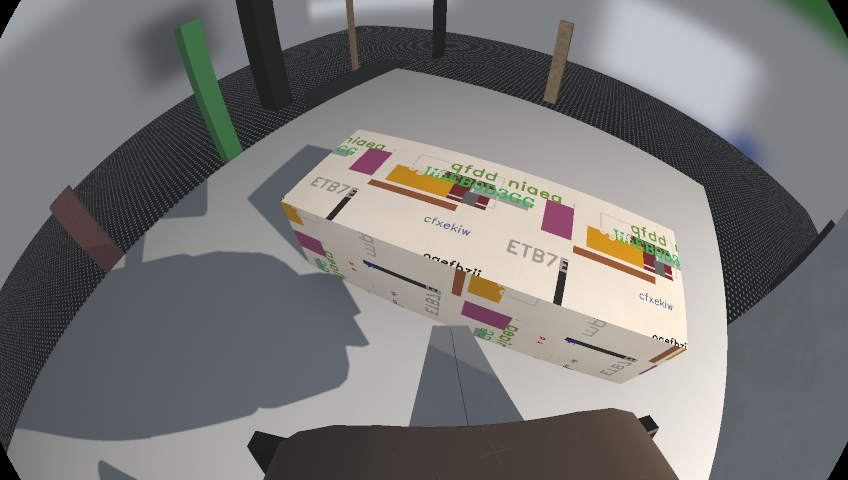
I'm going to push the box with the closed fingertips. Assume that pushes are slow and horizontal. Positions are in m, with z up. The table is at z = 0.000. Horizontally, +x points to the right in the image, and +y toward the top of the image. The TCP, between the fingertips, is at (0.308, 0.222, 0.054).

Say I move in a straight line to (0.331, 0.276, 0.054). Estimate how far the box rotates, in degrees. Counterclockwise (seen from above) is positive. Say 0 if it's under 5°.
0
